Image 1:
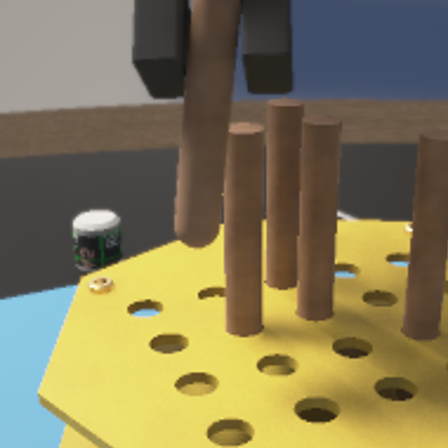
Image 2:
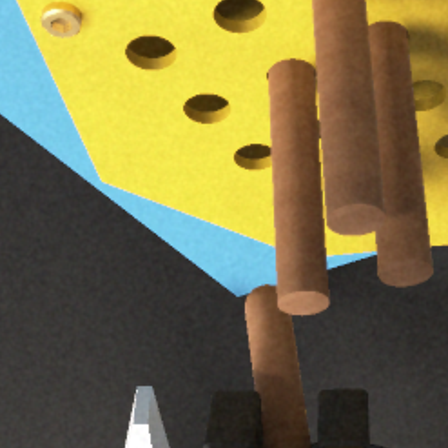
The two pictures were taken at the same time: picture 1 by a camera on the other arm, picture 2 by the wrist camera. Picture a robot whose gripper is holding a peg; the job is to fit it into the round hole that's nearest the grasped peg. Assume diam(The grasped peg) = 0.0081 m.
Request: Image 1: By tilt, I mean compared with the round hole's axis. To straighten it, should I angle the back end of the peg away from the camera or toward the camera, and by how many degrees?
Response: Toward the camera, 4 degrees

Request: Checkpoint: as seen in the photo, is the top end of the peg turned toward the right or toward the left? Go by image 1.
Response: right

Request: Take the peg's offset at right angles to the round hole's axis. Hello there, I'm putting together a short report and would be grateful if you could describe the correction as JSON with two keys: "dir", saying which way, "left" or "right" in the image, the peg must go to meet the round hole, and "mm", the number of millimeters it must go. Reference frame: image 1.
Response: {"dir": "left", "mm": 0.8}

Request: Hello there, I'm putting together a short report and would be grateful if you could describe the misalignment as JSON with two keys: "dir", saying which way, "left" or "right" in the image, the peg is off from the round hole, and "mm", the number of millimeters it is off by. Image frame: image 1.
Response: {"dir": "right", "mm": 0.8}
